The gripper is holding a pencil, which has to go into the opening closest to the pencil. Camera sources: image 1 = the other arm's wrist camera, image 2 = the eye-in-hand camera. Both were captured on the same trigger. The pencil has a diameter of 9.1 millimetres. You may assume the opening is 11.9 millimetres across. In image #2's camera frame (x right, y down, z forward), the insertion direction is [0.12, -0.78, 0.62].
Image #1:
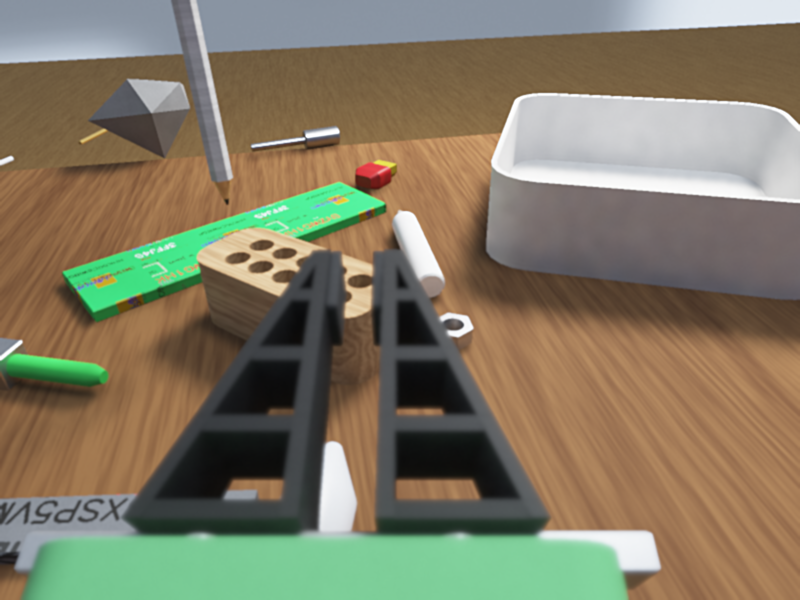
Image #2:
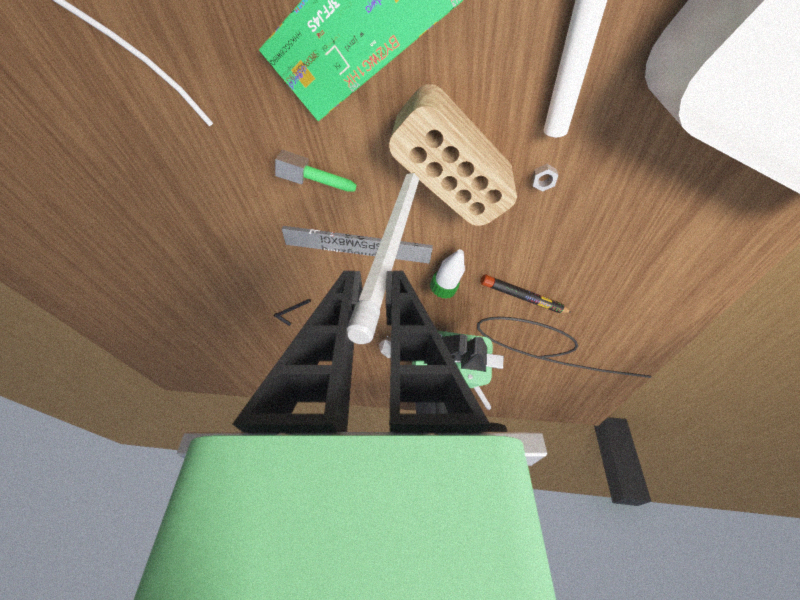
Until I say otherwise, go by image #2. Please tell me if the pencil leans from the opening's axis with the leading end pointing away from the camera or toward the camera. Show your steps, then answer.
If it were straight, the pencil would be seen about 31° from end-on
It's seen about 23° from end-on
Its tail end leans 31 - 23 = 8° toward the camera, so its leading end points away from the camera
Final answer: Away
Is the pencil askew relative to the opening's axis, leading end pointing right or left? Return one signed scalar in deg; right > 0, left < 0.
4
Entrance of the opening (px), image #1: (237, 258)
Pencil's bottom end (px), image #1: (227, 204)
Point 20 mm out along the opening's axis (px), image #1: (229, 218)
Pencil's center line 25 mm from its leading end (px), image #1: (215, 146)
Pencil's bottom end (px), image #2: (414, 172)
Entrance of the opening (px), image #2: (418, 155)
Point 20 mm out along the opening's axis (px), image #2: (415, 171)
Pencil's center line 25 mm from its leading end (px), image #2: (408, 190)
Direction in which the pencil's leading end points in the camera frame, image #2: [0.17, -0.67, 0.72]
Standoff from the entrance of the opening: 25.4 mm
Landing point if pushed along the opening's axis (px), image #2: (417, 151)
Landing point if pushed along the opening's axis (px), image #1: (237, 255)
